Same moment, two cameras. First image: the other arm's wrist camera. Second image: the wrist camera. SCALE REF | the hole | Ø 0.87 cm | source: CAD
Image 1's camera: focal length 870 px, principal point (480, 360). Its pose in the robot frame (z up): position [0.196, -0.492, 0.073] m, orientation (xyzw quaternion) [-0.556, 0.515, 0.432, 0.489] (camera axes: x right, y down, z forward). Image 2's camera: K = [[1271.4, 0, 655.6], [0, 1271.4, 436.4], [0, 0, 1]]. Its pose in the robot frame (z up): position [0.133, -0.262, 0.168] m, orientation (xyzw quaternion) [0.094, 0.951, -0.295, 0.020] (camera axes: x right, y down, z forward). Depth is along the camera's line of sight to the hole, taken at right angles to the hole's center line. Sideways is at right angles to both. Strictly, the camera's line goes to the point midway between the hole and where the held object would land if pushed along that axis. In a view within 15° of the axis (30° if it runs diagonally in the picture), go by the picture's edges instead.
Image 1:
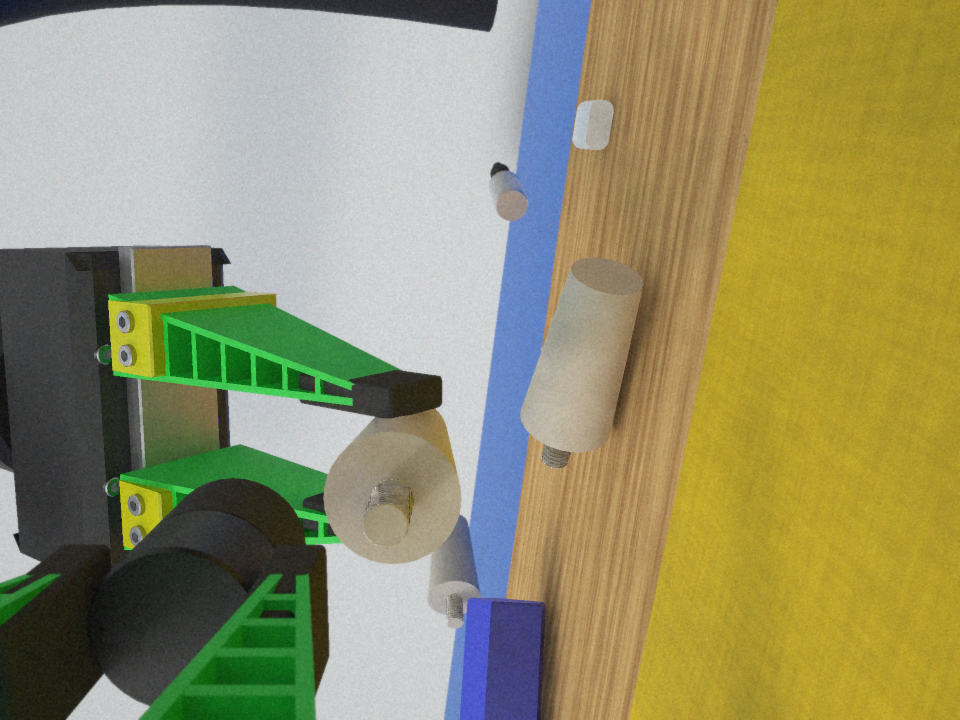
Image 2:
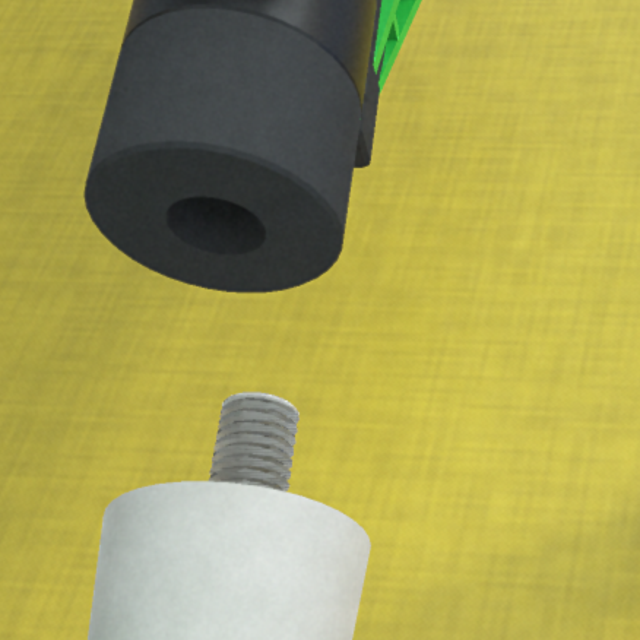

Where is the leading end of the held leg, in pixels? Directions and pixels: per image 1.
(385, 525)
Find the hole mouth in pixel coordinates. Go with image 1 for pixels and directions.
(236, 544)
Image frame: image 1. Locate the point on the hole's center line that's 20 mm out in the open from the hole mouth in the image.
(265, 504)
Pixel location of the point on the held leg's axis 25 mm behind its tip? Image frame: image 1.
(397, 481)
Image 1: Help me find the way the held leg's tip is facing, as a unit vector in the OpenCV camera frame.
[0.01, 0.16, -0.99]
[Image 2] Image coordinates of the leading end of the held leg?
(261, 409)
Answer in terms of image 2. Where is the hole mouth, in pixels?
(216, 226)
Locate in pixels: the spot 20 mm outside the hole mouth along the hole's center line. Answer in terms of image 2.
(177, 424)
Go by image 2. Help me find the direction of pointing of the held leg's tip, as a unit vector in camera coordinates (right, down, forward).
[0.00, -0.89, 0.46]
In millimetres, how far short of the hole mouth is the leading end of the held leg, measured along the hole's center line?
6.1 mm
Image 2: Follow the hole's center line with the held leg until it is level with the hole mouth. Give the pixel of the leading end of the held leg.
(269, 358)
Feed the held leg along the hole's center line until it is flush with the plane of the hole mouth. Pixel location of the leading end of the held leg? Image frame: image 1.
(381, 538)
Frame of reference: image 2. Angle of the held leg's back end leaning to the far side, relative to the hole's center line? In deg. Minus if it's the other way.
0
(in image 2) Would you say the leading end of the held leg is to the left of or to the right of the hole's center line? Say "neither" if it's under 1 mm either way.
Right
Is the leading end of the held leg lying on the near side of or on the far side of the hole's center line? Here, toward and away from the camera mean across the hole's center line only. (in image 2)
Far side
